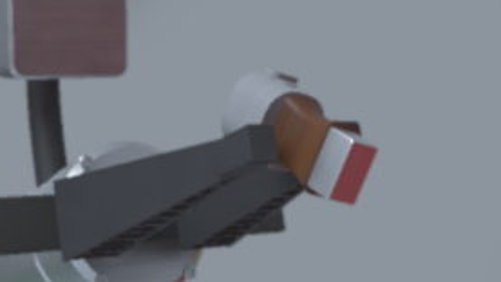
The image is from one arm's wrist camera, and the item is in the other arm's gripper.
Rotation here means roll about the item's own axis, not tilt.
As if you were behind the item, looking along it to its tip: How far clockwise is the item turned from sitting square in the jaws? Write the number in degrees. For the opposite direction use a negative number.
-15
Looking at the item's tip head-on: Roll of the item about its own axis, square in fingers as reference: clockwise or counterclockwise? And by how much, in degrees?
clockwise, 15°
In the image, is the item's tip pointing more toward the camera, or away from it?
toward
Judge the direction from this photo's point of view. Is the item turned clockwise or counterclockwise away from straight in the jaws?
clockwise
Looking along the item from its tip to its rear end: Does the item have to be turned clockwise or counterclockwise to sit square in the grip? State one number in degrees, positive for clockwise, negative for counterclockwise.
-15
